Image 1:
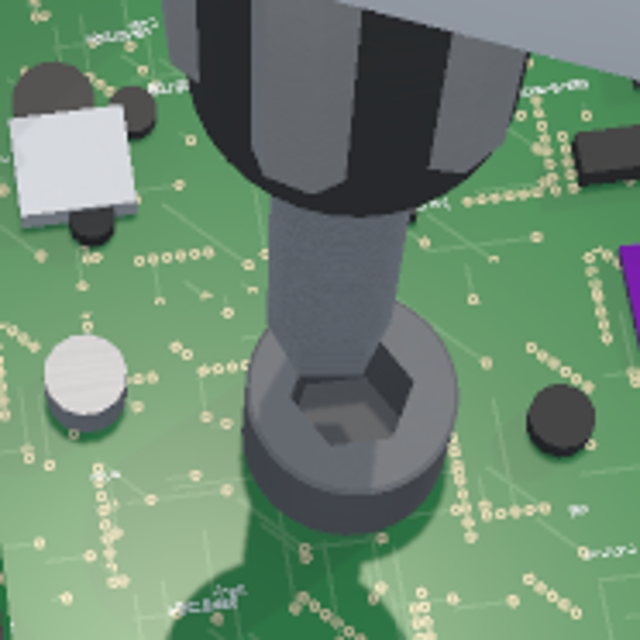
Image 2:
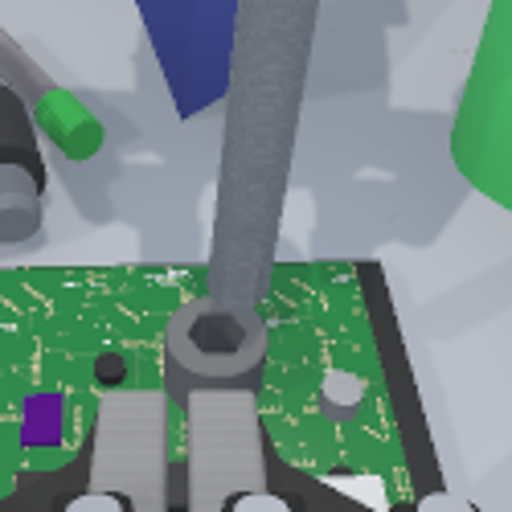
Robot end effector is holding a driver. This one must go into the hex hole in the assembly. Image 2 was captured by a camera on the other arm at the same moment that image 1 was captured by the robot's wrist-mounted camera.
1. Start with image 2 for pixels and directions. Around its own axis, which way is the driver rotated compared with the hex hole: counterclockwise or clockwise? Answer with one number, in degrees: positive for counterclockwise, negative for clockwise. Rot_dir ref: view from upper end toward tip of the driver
-8
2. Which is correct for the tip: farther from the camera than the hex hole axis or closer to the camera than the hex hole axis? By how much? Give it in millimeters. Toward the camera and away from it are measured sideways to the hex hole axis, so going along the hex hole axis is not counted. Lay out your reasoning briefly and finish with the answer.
Image 2: tip at (236, 292), hex hole at (217, 333)
Image 1: tip at (328, 325), hex hole at (352, 389)
Let g be the gap along the axis, d the offset away from image 2's camera, and s the offset to the right in image 2
s ≈ 2.5 mm
In image 2 it looks 6.6 mm out along the axis: 0.64 g + 0.77 d - 0.01 s = 6.6
In image 1 it looks 4.5 mm out along the axis: 0.31 g - 0.94 d - 0.17 s = 4.5
Solving: g = 11.9 mm, d = -1.3 mm
So: closer, 1.3 mm
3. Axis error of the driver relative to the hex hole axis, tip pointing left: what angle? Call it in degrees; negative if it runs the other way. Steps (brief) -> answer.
Tip at (236, 292)
30 mm back along its center line: (259, 131)
If it were straight, that would be at (253, 140)
The difference has a component of 5.8 px right
At about 7.59 px/mm, that's 5.8 / 7.59 = 0.8 mm
Its upper end leans asin(0.8 / 30) = 2° that way, so its tip points left
So: 2
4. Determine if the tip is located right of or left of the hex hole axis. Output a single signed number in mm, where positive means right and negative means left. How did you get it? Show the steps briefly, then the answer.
Tip at (236, 292), hex hole at (217, 333)
Gap along the axis ≈ 12.0 mm
Pushed straight in, it lands at (231, 341)
Its miss has a component of 15.2 px right
Scale that way ≈ 6.05 px/mm
Offset = 15.2 / 6.05 = 2.5 mm
So: 2.5
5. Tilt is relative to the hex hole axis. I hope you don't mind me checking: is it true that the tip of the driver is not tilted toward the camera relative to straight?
No
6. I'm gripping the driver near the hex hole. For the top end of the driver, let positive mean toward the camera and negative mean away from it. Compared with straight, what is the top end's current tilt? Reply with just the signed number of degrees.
-4
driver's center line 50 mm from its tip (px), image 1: (347, 119)
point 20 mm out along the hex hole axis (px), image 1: (367, 308)
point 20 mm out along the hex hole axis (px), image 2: (224, 248)
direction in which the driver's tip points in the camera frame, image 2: [-0.06, 0.74, 0.67]
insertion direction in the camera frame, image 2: [-0.03, 0.69, 0.72]
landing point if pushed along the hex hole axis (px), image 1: (321, 372)
